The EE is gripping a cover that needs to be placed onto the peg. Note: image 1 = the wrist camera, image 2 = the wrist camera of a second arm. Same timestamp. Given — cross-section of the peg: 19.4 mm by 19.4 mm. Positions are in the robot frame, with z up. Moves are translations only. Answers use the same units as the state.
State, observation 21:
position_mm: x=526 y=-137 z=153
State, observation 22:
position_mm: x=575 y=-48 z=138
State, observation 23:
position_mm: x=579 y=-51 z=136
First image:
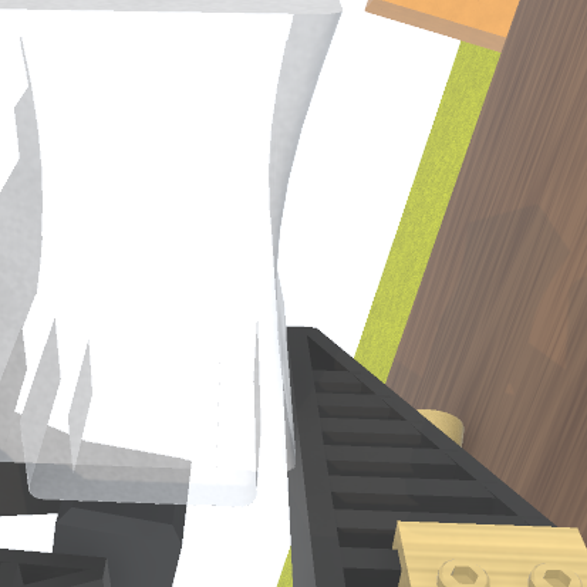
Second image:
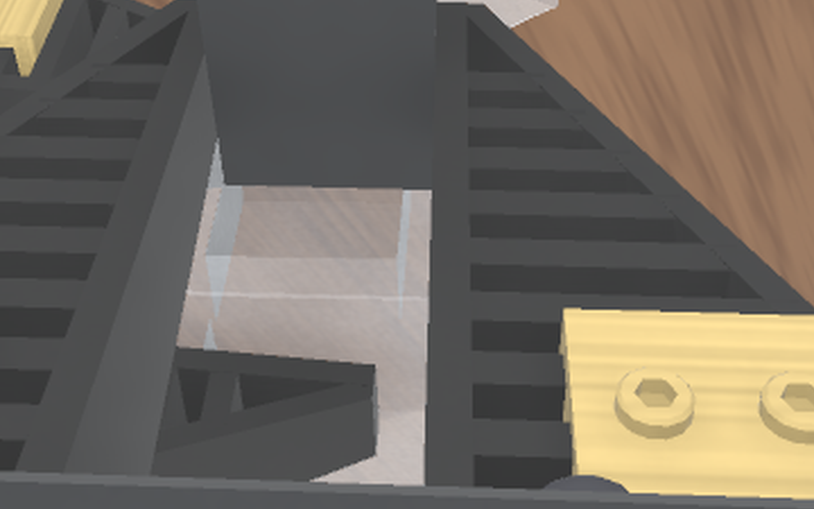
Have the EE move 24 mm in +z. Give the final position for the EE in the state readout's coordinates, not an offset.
x=579 y=-51 z=160
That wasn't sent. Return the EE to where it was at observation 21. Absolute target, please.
x=526 y=-137 z=153
